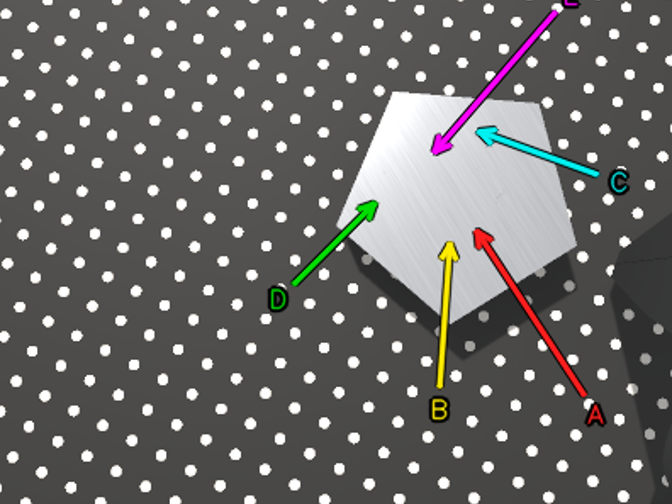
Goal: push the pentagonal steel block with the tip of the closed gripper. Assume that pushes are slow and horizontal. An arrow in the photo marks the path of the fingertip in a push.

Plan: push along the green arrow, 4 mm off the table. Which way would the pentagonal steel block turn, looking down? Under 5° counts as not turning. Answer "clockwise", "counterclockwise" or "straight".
clockwise
